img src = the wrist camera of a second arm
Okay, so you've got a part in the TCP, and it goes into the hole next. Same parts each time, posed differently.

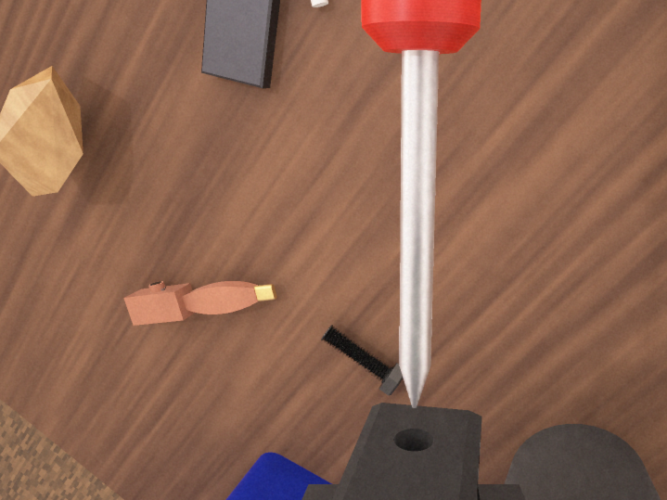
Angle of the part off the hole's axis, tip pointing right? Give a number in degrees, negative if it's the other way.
0
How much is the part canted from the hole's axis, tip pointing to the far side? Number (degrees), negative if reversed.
0
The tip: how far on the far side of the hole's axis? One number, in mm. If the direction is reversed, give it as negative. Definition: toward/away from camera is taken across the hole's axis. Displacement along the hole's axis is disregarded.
0.0
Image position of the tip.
[414, 406]
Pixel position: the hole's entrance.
[413, 439]
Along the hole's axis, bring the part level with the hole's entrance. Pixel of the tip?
[413, 439]
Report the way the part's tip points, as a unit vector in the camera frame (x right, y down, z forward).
[-0.01, 0.95, 0.31]
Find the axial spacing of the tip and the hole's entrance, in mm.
4.3 mm

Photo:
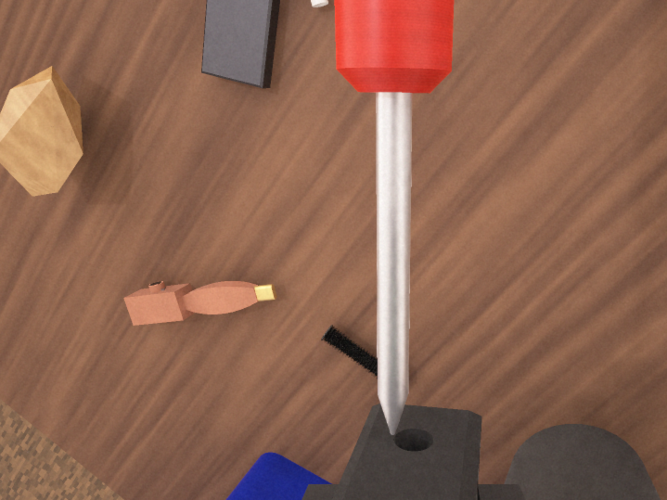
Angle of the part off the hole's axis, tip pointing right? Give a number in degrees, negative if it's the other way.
0
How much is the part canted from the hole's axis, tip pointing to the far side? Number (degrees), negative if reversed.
0
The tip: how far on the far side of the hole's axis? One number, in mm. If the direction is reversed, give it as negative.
0.2
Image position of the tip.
[392, 433]
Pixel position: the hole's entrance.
[413, 439]
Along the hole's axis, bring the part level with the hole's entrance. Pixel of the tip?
[392, 438]
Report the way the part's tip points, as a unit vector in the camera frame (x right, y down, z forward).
[-0.01, 0.95, 0.31]
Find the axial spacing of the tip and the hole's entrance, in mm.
0.6 mm

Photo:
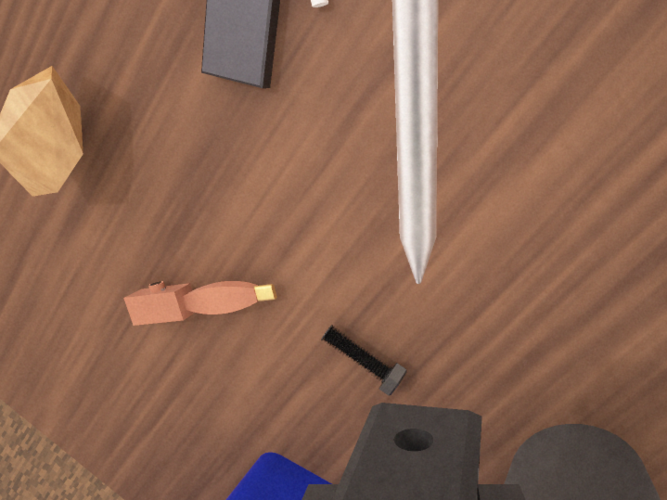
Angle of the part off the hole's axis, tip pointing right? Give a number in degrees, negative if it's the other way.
1
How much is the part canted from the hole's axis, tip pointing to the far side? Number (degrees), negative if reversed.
15
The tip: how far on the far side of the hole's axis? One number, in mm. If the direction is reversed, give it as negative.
-3.0
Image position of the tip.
[418, 282]
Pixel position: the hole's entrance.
[413, 439]
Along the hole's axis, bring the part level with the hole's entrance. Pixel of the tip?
[415, 454]
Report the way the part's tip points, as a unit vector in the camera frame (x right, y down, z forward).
[0.01, 0.83, 0.55]
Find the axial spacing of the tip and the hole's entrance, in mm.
20.2 mm

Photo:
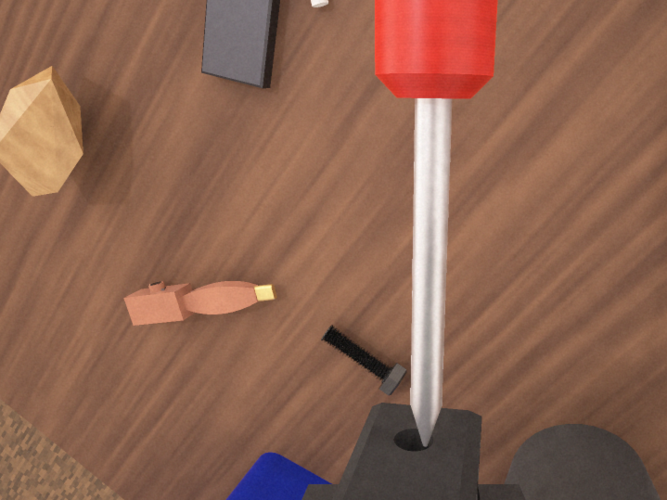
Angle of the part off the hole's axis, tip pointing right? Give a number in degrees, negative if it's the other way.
0
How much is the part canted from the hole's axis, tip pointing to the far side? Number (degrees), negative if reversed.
0
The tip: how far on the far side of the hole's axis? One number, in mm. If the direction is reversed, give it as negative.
-1.3
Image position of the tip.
[425, 445]
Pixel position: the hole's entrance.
[413, 439]
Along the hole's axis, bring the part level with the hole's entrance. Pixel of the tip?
[425, 446]
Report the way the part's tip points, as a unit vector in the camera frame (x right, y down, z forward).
[-0.01, 0.95, 0.31]
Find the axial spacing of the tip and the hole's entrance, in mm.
0.1 mm

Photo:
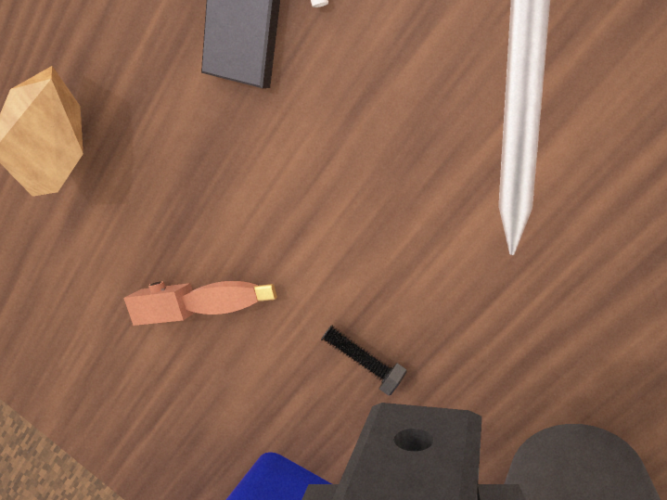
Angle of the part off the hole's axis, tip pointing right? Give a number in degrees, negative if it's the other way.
0
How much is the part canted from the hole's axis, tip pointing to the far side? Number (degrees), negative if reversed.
6
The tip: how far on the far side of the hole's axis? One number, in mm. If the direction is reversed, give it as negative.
3.1
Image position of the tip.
[512, 254]
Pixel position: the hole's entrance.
[413, 439]
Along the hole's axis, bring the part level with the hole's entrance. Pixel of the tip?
[499, 430]
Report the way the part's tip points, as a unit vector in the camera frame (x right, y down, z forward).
[0.00, 0.91, 0.41]
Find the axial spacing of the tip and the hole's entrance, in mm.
22.0 mm

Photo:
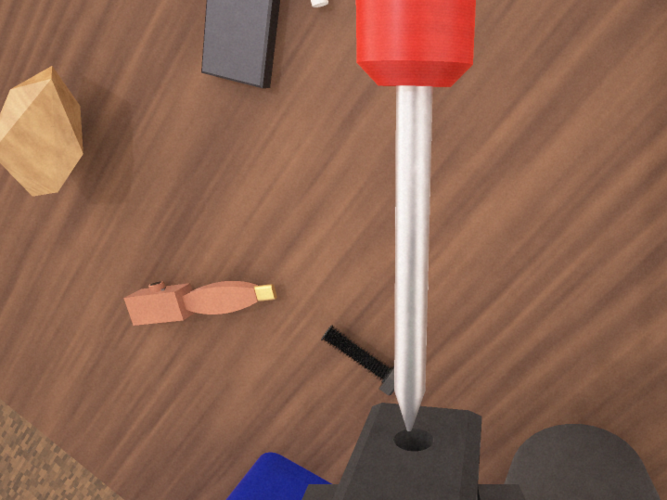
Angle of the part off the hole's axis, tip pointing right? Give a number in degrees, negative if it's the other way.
0
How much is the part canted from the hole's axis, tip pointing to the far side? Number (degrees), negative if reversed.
0
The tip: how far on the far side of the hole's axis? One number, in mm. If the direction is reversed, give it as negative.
0.0
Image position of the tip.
[409, 430]
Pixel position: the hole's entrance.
[413, 439]
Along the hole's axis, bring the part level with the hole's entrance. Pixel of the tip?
[409, 439]
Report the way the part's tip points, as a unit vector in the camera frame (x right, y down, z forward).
[-0.02, 0.95, 0.31]
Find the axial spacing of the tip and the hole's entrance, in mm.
1.2 mm

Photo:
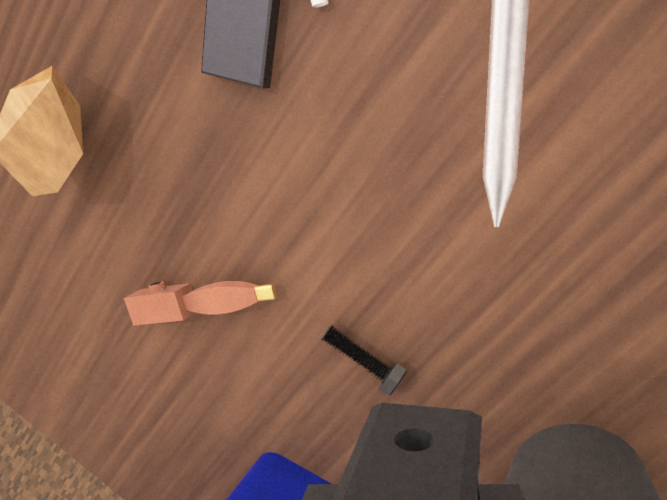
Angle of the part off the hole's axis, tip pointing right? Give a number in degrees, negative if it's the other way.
0
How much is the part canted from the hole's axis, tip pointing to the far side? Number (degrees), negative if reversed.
1
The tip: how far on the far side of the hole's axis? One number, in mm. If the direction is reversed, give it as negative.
3.0
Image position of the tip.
[496, 226]
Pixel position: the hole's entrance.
[413, 439]
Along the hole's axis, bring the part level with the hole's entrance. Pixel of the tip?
[484, 429]
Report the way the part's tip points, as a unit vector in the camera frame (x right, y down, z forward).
[-0.01, 0.95, 0.32]
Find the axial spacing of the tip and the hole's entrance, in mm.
24.9 mm
